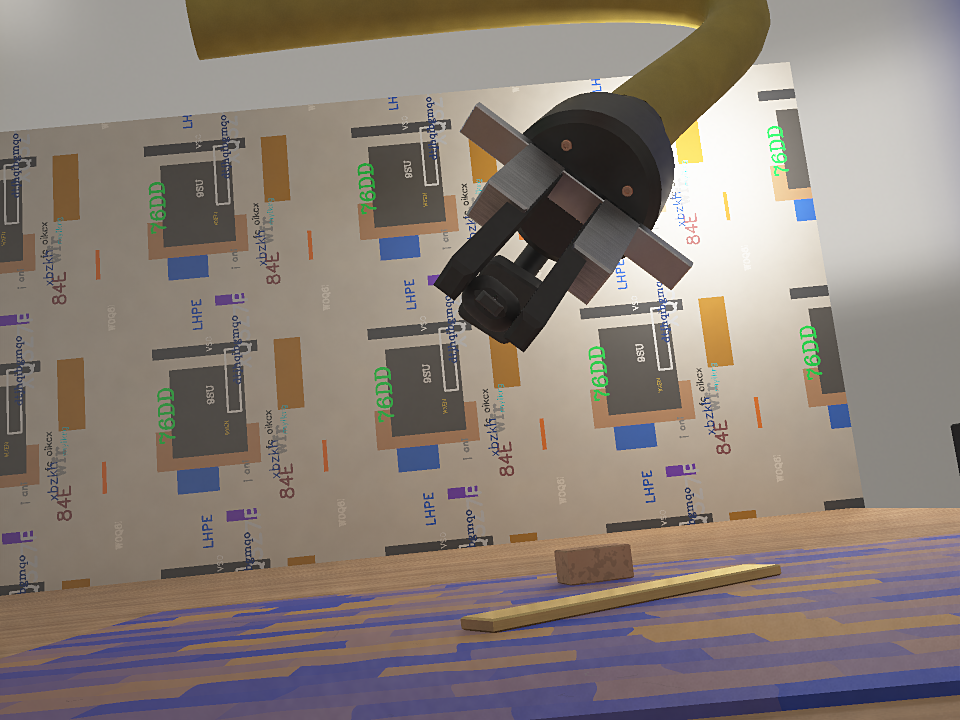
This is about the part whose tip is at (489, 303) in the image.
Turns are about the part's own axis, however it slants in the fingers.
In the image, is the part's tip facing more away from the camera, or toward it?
toward
